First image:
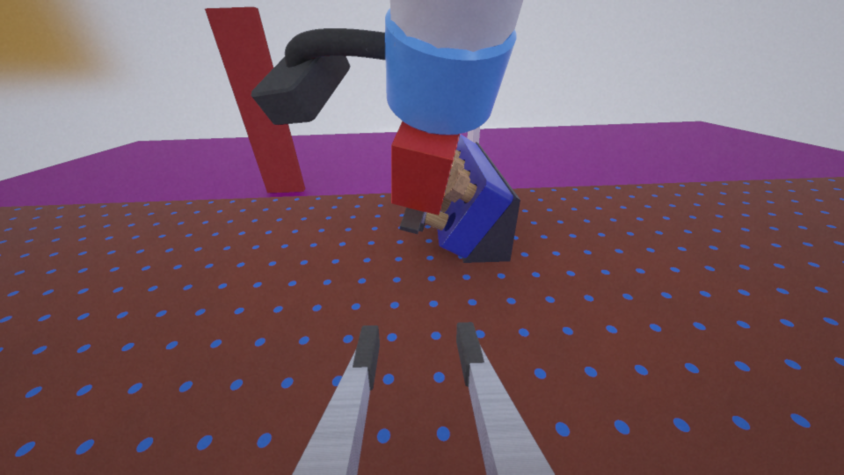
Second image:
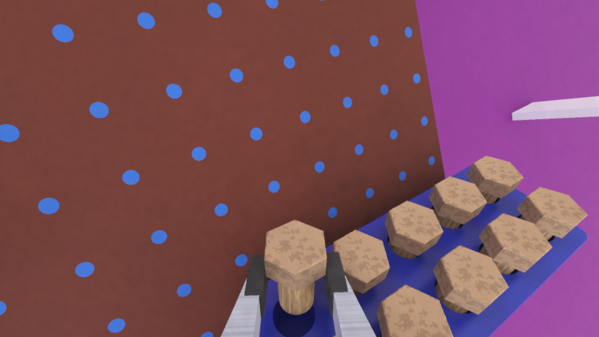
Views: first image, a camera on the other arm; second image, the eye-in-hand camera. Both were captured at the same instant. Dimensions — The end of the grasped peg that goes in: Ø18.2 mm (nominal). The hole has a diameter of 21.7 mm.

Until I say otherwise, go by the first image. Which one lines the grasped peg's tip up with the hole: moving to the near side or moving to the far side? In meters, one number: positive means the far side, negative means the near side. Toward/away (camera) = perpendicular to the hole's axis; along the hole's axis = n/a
-0.0067

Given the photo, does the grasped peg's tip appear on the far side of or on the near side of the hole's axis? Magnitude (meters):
0.0067 m to the far side

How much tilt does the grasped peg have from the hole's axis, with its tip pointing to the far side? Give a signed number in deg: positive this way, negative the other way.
-6.4

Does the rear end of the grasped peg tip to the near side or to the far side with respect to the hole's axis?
Far side

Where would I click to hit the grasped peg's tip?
(444, 222)

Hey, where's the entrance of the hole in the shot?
(449, 221)

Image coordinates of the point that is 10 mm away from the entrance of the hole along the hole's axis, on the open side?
(441, 217)

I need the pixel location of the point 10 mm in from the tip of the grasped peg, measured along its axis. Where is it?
(435, 219)

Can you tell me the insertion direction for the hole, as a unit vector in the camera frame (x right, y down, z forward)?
[0.86, 0.42, 0.28]

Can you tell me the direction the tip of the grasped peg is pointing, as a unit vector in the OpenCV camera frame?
[0.92, 0.37, 0.16]

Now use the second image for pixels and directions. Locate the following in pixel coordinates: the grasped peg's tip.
(296, 297)

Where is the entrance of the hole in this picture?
(293, 314)

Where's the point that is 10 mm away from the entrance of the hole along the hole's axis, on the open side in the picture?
(293, 306)

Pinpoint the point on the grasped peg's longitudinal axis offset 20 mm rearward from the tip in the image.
(295, 274)

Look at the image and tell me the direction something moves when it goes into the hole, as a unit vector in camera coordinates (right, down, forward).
[0.00, 0.74, 0.68]

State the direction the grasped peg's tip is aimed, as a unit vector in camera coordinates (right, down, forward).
[0.01, 0.82, 0.57]

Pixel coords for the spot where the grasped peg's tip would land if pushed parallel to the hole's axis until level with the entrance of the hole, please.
(296, 299)

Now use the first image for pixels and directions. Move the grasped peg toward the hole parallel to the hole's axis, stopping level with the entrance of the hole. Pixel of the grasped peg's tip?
(446, 223)

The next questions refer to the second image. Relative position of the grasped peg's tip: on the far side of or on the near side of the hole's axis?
Far side

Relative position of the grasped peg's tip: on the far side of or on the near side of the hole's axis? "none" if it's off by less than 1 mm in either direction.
Far side

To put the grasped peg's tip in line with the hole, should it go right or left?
Left

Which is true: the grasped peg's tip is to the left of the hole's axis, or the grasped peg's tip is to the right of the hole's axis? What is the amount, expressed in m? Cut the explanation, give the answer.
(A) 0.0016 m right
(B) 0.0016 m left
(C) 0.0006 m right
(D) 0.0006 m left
A
